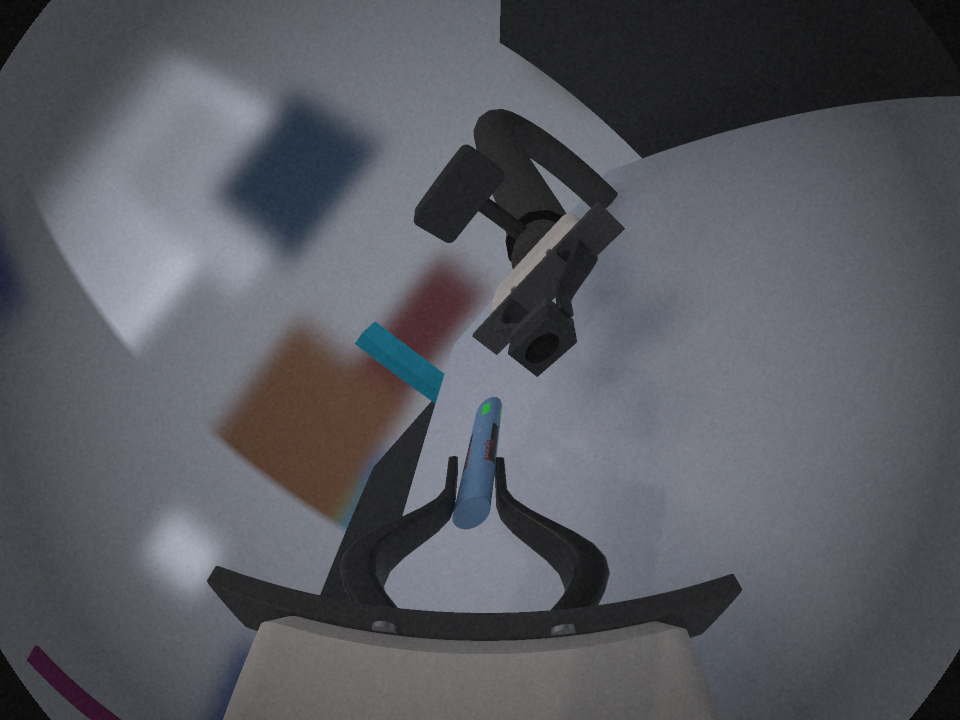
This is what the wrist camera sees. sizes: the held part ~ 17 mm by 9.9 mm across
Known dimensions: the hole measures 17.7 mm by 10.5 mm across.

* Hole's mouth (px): (542, 348)
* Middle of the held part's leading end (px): (488, 412)
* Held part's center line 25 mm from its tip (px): (482, 445)
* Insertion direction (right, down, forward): [0.16, -0.53, 0.83]
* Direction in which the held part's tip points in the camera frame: [0.11, -0.39, 0.91]
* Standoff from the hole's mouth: 11.6 mm
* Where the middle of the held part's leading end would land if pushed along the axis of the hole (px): (492, 396)

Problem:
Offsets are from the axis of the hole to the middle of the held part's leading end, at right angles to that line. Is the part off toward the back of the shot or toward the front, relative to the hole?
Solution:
Toward the back

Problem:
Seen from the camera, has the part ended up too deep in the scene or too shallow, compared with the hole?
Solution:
Too deep

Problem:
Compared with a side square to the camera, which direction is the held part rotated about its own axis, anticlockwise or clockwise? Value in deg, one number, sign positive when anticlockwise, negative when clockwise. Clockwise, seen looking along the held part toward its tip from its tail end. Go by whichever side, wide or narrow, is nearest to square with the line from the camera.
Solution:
-20

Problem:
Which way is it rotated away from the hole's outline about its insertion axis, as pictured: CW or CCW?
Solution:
CCW

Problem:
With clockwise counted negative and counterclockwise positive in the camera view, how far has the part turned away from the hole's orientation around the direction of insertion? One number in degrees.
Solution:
+12°

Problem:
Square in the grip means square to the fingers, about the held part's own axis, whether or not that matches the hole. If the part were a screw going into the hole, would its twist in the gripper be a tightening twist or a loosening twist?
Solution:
It would be a tightening twist of 26 degrees.

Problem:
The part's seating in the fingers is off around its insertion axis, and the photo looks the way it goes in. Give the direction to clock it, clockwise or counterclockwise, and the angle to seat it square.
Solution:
counterclockwise, 26°

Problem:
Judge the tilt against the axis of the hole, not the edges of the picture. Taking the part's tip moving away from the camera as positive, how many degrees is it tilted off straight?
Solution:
10°
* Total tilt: 10 degrees
